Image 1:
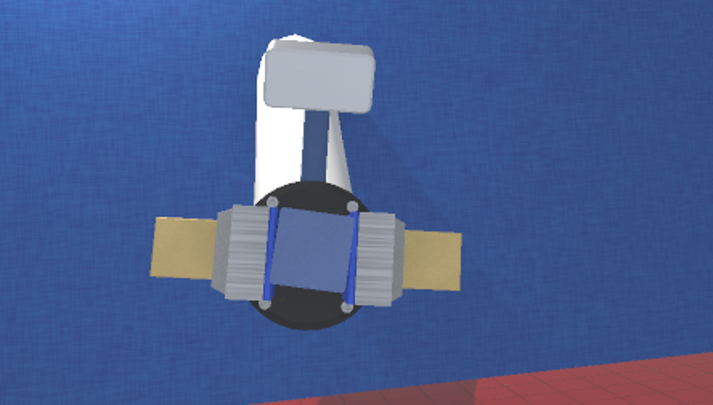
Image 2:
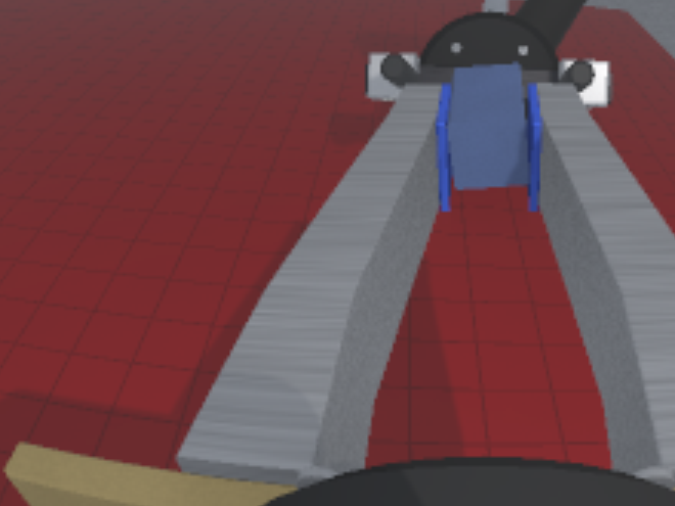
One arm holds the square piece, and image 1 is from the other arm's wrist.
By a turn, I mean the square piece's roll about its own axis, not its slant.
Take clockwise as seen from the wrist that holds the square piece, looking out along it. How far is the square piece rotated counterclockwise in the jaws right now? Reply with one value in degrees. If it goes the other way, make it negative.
5
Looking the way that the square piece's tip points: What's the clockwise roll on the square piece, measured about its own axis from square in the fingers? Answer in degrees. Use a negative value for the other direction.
-5
